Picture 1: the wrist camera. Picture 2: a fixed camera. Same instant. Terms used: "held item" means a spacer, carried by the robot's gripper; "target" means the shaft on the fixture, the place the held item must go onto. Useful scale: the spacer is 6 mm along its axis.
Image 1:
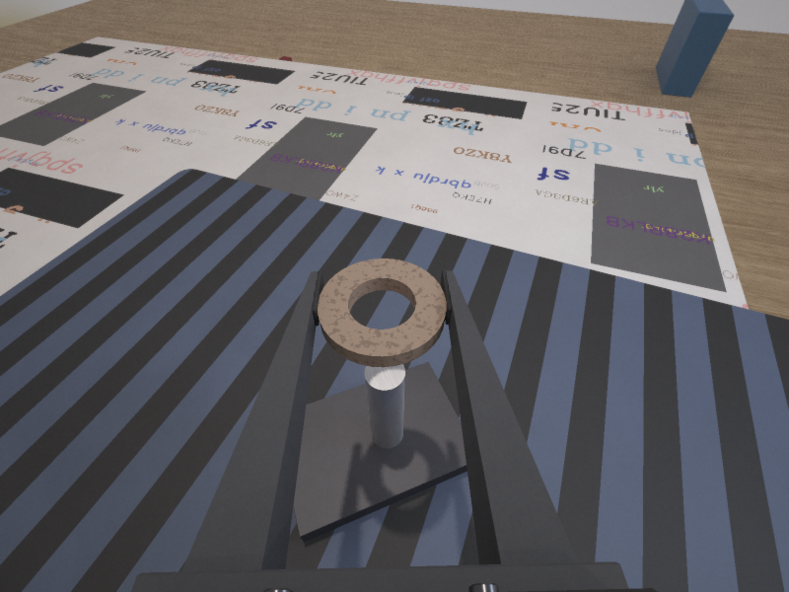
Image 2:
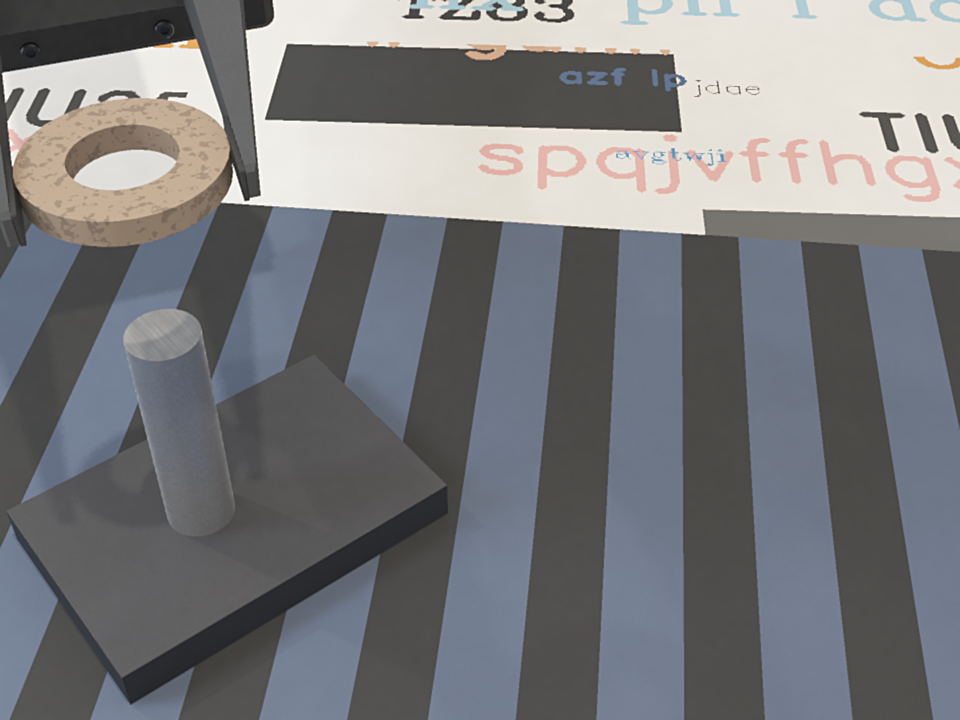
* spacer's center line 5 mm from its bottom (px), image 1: (382,305)
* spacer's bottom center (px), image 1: (382,314)
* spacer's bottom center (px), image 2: (128,181)
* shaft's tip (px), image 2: (162,334)
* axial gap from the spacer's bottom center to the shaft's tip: 41.4 mm
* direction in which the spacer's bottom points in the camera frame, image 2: [0.00, 0.72, 0.69]
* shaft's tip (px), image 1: (384,371)
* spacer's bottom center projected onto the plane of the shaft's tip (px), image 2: (160,328)
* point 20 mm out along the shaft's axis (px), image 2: (147,267)
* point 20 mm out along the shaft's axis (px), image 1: (383,345)
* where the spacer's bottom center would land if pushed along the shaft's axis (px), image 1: (385,375)
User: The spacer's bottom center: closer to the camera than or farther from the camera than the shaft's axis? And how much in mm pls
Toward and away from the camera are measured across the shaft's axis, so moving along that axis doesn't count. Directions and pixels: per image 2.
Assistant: farther, 2.0 mm
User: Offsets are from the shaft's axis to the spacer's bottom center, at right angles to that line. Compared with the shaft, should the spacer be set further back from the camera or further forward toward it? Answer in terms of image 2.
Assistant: Further forward
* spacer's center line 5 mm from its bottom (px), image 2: (123,162)
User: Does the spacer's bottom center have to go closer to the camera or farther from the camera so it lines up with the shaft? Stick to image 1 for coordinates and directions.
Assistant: farther
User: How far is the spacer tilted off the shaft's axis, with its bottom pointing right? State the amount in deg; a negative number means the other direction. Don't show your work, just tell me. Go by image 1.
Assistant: 0
